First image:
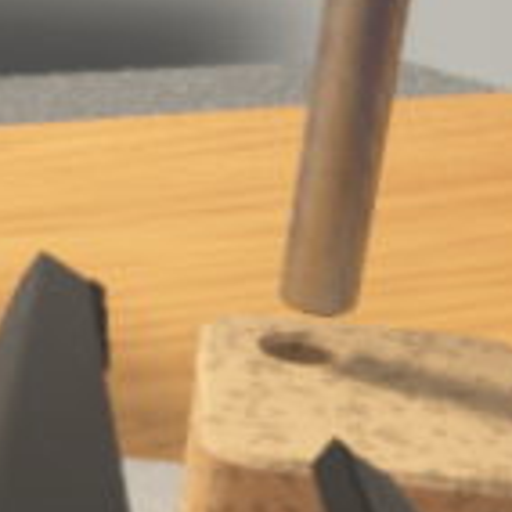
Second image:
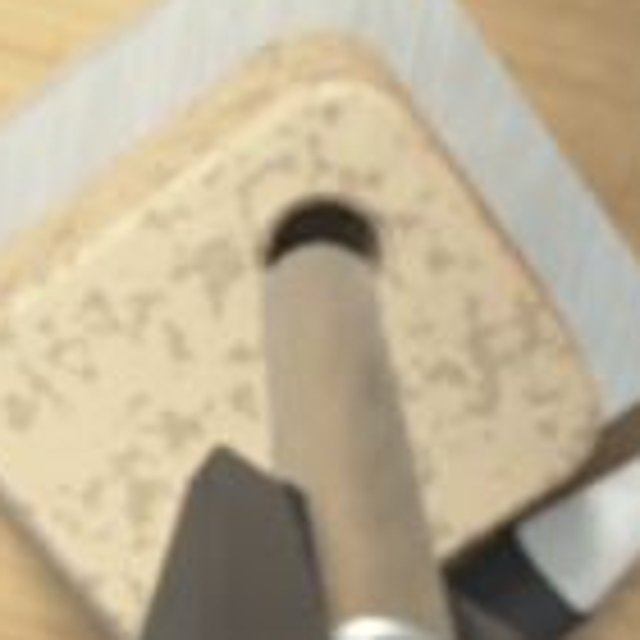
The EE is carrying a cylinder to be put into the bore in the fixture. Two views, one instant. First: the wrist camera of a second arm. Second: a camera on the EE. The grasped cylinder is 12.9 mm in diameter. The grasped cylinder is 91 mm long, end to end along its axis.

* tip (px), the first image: [317, 303]
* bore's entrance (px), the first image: [305, 348]
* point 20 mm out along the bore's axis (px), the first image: [321, 233]
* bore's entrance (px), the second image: [325, 262]
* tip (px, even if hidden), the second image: [319, 299]
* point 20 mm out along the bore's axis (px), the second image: [337, 315]
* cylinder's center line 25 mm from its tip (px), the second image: [330, 380]
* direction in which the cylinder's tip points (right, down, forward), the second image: [0.04, -0.41, 0.91]
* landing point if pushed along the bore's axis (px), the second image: [314, 277]
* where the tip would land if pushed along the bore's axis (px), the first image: [310, 353]

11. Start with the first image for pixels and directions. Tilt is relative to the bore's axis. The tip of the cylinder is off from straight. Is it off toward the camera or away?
away

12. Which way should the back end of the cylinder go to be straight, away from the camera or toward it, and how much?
Away from the camera, 1.6 degrees.

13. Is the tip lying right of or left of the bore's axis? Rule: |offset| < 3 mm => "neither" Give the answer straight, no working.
neither

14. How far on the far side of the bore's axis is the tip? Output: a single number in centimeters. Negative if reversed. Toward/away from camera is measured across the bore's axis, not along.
-0.19

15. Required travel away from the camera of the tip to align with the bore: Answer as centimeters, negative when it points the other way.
+0.19

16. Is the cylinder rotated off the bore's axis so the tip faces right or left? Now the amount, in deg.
1.1° left
